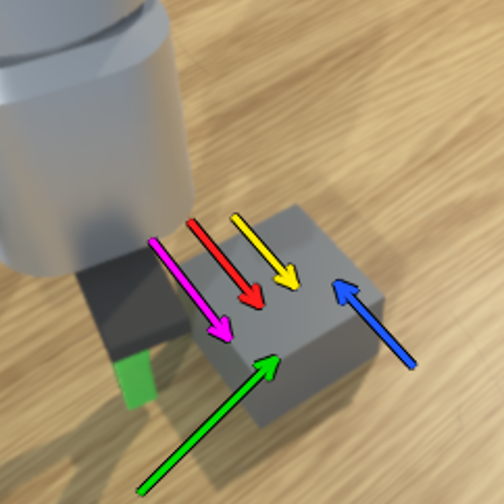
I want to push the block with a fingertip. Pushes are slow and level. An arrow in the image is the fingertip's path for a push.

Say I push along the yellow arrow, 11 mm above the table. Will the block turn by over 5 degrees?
Yes
